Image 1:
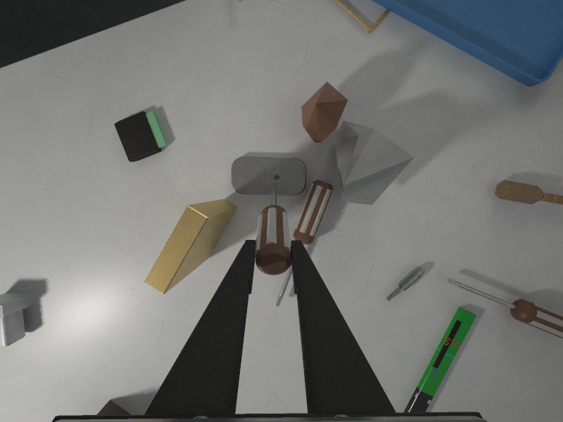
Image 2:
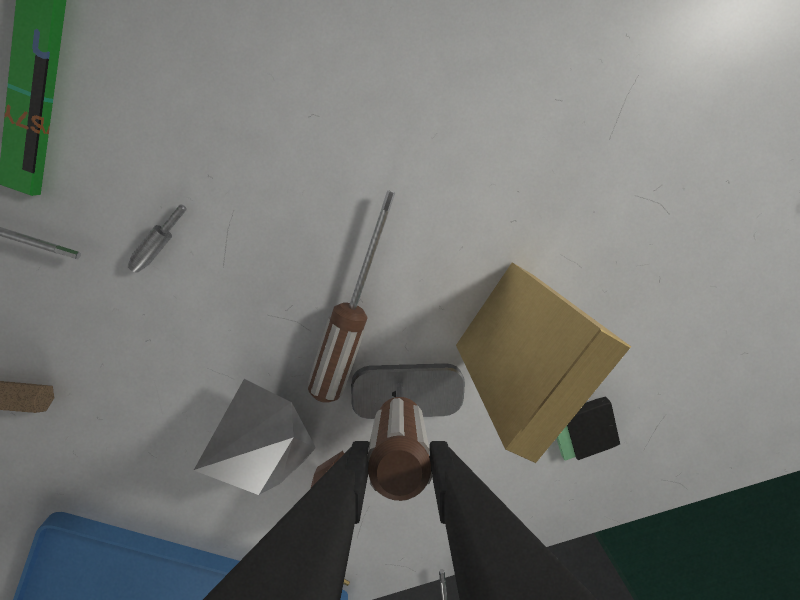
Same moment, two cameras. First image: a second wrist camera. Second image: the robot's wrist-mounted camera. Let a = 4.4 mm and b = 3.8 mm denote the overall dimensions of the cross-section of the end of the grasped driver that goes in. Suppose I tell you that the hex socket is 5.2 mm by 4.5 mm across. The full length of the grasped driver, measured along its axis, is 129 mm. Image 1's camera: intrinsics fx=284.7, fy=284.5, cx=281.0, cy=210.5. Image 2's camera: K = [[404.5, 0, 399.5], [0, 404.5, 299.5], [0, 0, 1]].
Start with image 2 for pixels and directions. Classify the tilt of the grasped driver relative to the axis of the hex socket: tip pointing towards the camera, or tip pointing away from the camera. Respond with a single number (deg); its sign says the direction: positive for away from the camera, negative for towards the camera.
20.7

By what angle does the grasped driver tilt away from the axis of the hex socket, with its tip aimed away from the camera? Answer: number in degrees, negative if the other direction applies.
20.7

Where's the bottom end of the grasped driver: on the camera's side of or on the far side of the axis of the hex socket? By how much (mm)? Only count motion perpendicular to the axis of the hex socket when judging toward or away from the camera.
Camera's side, 6 mm

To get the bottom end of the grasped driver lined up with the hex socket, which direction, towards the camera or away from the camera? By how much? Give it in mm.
Away, 6 mm

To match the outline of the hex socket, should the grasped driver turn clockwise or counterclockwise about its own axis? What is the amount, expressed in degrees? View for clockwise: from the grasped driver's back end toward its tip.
Hard to tell from this view: somewhere between 15.0 degrees clockwise and 24.0 degrees counterclockwise. I'd look again from closer, or from another side.

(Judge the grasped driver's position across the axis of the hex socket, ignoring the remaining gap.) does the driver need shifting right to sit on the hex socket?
no
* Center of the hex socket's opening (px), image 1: (276, 177)
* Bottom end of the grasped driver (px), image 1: (274, 184)
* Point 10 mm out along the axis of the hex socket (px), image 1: (276, 177)
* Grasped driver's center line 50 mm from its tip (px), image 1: (274, 205)
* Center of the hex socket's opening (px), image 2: (395, 394)
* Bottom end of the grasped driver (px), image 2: (399, 385)
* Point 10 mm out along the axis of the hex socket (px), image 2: (396, 403)
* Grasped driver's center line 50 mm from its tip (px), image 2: (399, 406)
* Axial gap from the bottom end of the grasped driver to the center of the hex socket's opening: 1 mm
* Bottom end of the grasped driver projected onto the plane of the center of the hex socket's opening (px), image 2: (399, 385)
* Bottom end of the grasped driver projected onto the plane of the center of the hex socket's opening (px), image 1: (274, 184)

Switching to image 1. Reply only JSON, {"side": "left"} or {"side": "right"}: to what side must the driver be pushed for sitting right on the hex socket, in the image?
{"side": "right"}

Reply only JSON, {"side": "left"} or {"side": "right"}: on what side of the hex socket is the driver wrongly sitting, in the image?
{"side": "left"}
